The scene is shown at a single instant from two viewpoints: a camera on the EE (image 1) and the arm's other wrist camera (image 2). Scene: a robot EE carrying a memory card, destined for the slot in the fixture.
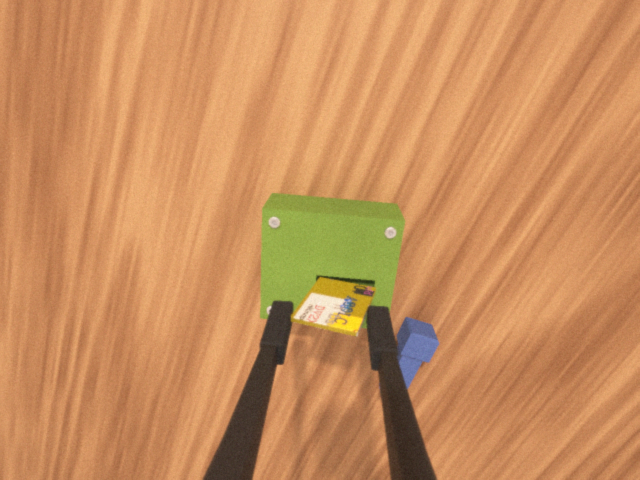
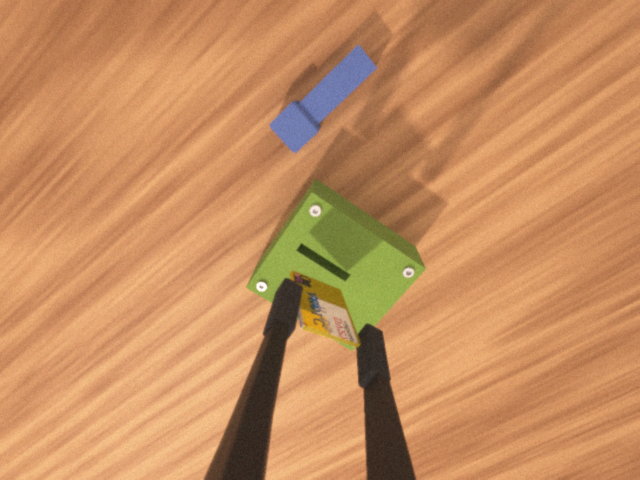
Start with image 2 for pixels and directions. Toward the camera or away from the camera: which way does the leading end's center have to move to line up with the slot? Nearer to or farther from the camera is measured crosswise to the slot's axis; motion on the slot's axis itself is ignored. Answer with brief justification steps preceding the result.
Image 2: leading end at x=315, y=281, slot at x=323, y=262
Image 1: leading end at x=347, y=284, slot at x=345, y=282
Let g be the gap along the axis, d the offset away from image 2's camera, and s the offset to the right in image 2
s ≈ -2.4 mm
In image 2 it looks 8.1 mm out along the axis: 0.43 g + 0.9 d + 0.02 s = 8.1
In image 1 it looks 0.9 mm out along the axis: 0.48 g - 0.82 d + 0.32 s = 0.9
Solving: g = 10.4 mm, d = 4.1 mm
Answer: toward
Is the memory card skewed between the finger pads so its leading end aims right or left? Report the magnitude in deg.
left, 16°
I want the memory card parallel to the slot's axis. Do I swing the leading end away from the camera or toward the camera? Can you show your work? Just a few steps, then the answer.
Leading end at x=315, y=281
30 mm back along its center line: x=330, y=332
If it were straight, that would be at x=310, y=323
The difference has a component of 8.8 px away from the camera
At about 2.43 px/mm, that's 8.8 / 2.43 = 3.6 mm
Its back end leans asin(3.6 / 30) = 7° that way, so its leading end points toward the camera
Answer: away
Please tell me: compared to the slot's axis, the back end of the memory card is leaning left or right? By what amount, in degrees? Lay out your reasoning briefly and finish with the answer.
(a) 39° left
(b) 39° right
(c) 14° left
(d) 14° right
Leading end at x=315, y=281
30 mm back along its center line: x=330, y=332
If it were straight, that would be at x=310, y=323
The difference has a component of 21.4 px right
At about 2.9 px/mm, that's 21.4 / 2.9 = 7.4 mm
Its back end leans asin(7.4 / 30) = 14° that way, so its leading end points left
Answer: d
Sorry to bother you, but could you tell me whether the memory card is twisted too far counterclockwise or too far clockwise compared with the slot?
Counterclockwise
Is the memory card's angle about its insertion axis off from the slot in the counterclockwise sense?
Yes.
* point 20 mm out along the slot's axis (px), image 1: x=345, y=306
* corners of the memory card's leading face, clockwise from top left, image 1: x=319, y=276, x=376, y=287, x=375, y=291, x=319, y=281
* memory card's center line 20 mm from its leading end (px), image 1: x=333, y=308
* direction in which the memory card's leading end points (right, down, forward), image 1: [0.32, -0.35, 0.88]
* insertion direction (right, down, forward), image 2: [0.05, -0.38, 0.93]
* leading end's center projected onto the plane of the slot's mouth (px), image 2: x=317, y=270
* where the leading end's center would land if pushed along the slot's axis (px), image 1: x=346, y=272
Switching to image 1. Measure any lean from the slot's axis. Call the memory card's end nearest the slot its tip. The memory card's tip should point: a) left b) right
a
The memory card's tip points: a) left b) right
b
